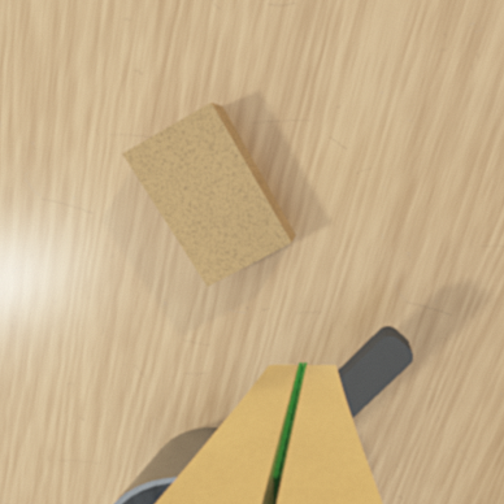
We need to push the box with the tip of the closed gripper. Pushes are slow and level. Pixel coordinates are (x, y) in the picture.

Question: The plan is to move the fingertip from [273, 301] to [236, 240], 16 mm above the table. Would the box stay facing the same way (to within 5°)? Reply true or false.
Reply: true
